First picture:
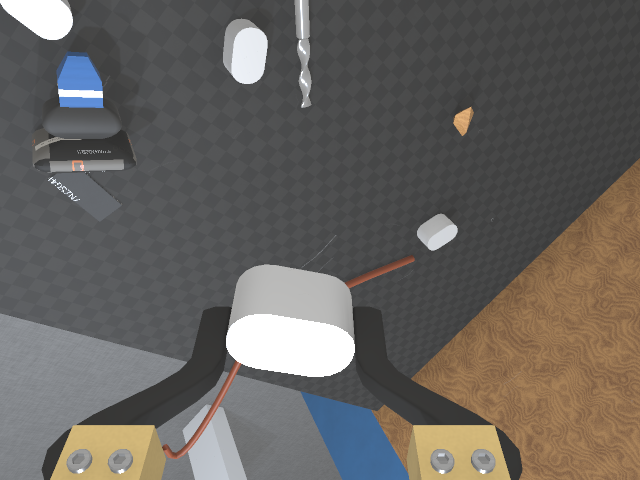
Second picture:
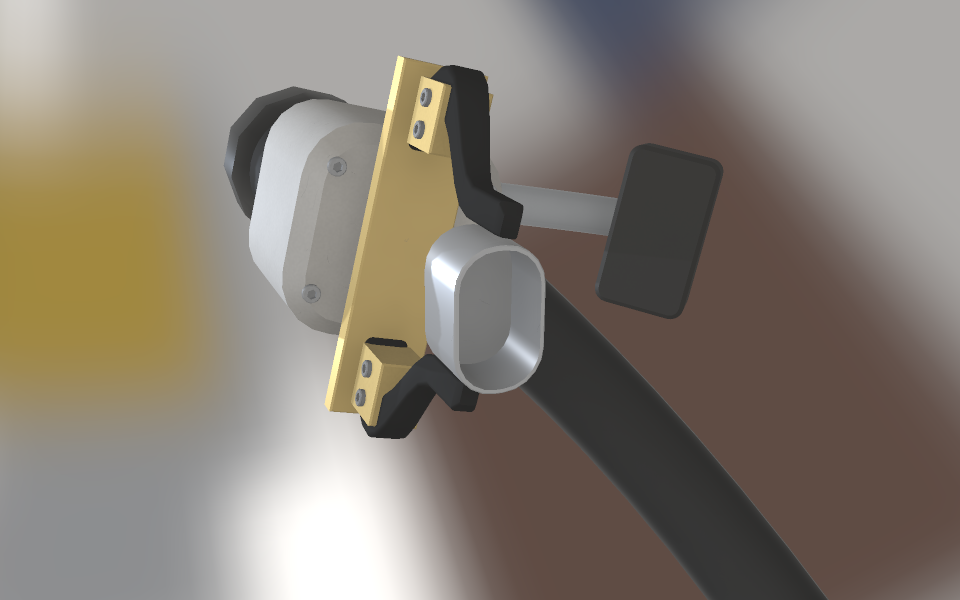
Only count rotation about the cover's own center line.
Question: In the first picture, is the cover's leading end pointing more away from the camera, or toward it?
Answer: Away

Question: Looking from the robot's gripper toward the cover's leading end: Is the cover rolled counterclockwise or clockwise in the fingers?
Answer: Clockwise

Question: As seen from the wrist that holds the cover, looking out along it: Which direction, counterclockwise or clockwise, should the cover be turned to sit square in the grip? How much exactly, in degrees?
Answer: 13 deg counterclockwise

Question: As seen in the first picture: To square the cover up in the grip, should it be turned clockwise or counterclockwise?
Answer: Counterclockwise
